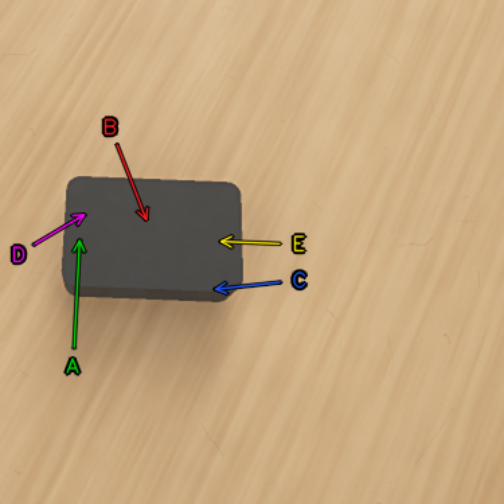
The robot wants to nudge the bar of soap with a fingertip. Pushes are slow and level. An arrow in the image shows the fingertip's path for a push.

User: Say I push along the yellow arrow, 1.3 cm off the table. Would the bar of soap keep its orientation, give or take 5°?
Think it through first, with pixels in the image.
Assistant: The push goes from [280, 243] to [221, 241].
In the image, it goes mostly left.
The center of mass is at [150, 240].
The push's line passes through the center of mass.
Pushing left, through the center of mass, slides it with almost no turn.
Answer: Yes.
